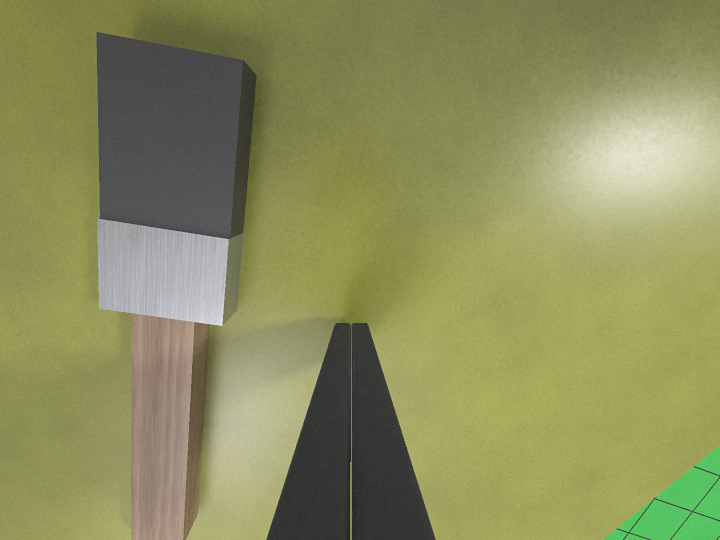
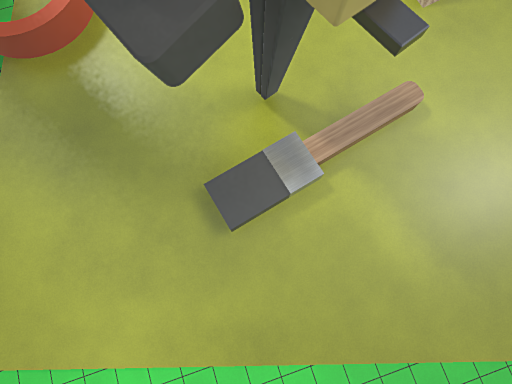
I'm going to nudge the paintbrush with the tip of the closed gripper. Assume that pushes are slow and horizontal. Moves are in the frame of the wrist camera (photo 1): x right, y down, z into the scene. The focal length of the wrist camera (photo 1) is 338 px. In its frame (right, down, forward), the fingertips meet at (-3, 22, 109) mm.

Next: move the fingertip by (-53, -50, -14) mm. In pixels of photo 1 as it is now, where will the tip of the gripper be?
(162, 170)

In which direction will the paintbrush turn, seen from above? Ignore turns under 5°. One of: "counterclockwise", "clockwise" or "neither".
counterclockwise

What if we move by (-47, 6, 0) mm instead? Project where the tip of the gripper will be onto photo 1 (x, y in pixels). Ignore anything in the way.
(204, 356)
